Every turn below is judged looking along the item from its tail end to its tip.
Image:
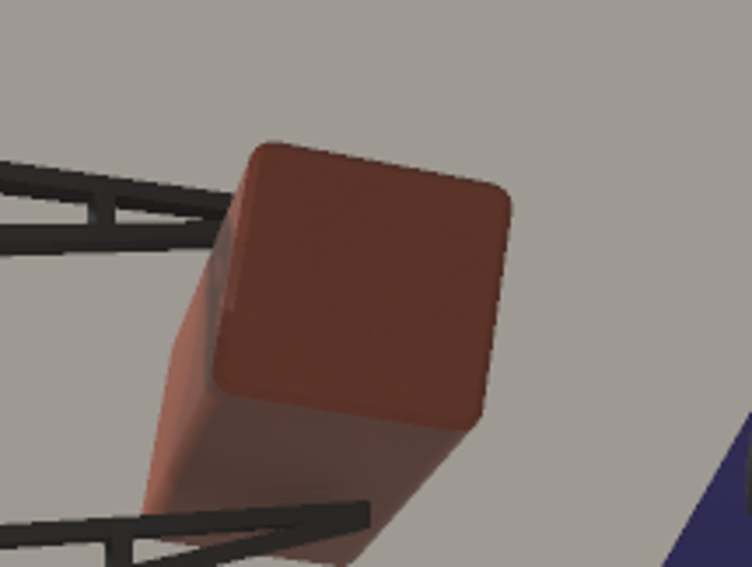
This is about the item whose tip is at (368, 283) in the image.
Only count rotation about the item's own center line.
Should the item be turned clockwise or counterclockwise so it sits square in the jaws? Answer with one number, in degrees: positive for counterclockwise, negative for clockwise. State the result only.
-13
